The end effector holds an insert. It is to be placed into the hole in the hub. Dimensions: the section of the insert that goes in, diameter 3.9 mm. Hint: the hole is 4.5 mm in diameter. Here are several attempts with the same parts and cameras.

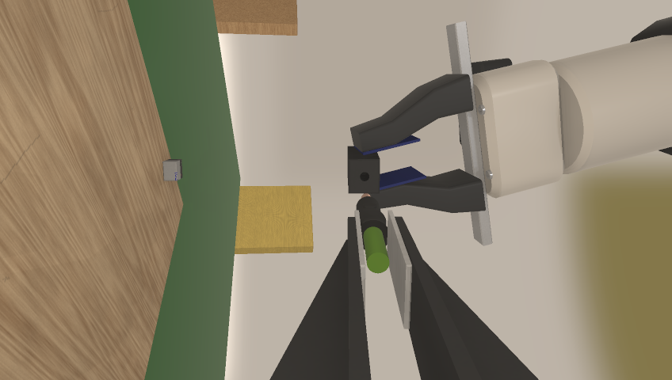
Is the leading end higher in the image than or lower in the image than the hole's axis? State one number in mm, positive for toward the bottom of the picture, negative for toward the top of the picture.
1.3
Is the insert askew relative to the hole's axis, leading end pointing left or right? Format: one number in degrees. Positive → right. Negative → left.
0
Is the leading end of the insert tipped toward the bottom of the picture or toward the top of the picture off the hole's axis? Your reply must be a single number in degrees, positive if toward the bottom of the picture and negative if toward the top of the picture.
0

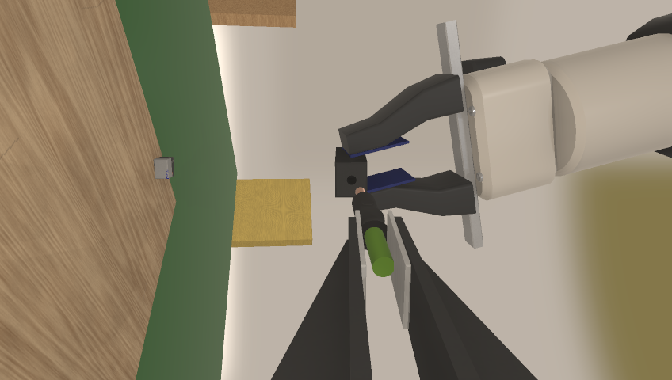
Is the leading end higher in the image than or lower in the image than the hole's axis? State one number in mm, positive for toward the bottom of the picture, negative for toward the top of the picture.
-2.4
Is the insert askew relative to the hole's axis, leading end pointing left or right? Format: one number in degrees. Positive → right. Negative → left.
-4
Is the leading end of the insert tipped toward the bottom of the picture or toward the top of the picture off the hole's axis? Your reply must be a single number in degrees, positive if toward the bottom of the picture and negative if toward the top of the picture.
-3
